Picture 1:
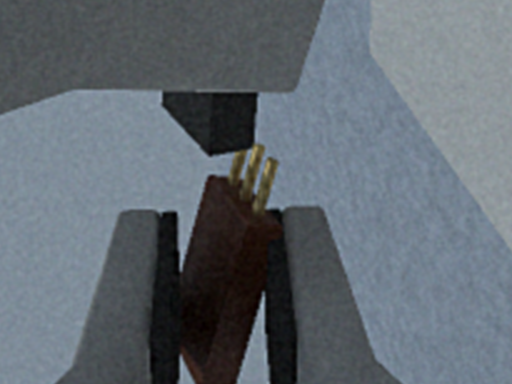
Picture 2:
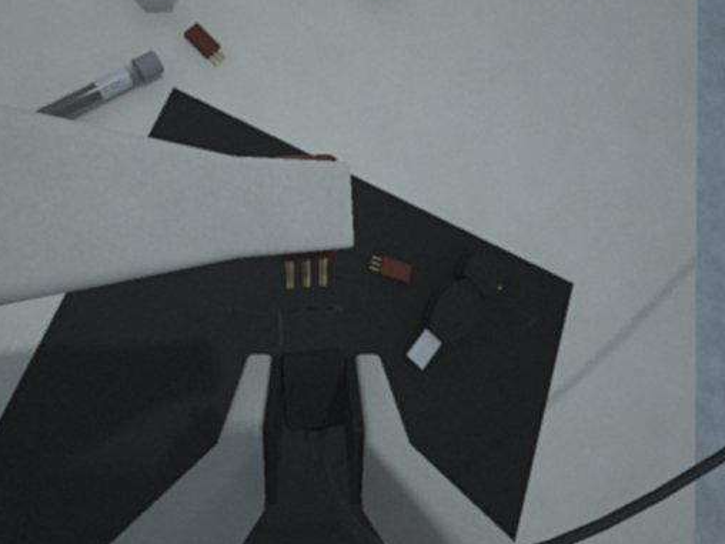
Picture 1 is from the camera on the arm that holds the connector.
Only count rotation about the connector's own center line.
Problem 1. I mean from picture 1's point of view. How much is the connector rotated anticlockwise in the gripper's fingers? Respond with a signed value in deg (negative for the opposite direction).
+22
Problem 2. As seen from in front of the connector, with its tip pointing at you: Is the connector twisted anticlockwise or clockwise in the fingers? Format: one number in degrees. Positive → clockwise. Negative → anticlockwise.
-22
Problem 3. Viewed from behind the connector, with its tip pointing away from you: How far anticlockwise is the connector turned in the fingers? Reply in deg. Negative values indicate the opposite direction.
-22
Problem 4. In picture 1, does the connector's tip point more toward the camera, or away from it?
toward
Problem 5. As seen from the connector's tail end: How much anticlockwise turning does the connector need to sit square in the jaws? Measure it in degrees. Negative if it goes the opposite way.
+22
